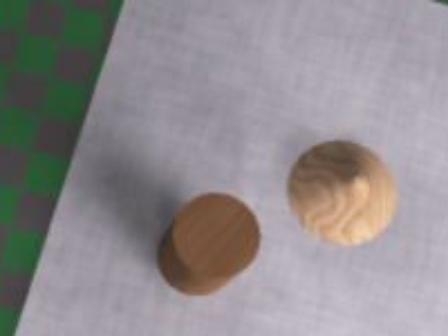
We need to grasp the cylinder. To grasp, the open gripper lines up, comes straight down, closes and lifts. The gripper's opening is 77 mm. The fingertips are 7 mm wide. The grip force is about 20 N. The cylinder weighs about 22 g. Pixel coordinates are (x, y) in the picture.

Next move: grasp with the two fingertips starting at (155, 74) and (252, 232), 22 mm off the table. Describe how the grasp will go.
A finger hits the cylinder on the way in.
